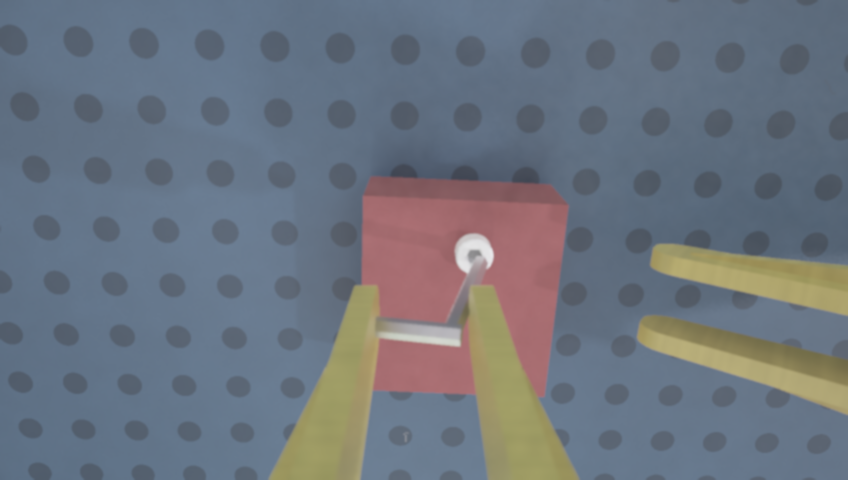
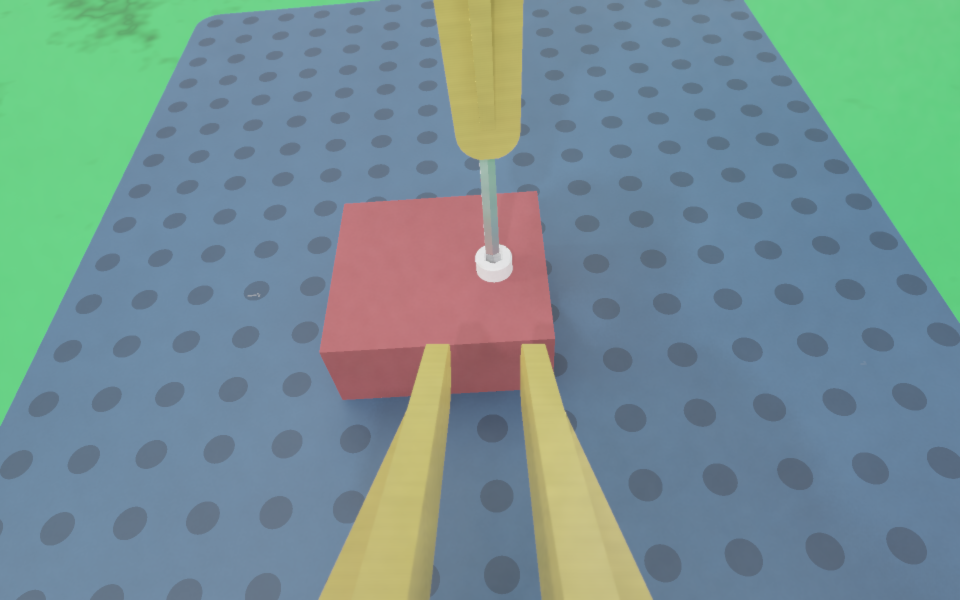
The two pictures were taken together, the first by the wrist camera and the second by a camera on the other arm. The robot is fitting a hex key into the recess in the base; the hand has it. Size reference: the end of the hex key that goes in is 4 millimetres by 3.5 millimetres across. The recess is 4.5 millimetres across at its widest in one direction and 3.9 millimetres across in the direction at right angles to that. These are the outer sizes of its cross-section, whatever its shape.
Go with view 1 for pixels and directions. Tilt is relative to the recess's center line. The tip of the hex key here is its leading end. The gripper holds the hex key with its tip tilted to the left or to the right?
The tip is tilted to the right.

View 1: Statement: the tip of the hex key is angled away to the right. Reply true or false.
true

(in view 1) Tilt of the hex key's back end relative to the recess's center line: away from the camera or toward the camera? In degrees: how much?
toward, 5 degrees

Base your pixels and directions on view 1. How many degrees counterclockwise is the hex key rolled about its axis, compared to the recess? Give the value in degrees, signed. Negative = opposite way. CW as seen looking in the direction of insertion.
3

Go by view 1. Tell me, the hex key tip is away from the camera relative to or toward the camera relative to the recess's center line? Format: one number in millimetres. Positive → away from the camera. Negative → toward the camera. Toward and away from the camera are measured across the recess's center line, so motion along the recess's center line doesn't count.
1

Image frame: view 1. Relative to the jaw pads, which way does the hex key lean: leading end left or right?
right
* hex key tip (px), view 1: (480, 262)
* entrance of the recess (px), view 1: (474, 257)
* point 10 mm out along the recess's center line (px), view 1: (477, 271)
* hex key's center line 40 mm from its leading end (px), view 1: (452, 331)
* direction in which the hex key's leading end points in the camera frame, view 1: [0.22, -0.29, 0.93]
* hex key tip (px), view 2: (492, 251)
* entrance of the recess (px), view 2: (493, 256)
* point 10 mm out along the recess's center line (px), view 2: (491, 228)
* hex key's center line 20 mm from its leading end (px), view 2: (488, 179)
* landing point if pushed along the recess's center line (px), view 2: (492, 259)
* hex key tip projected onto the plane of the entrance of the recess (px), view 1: (479, 258)
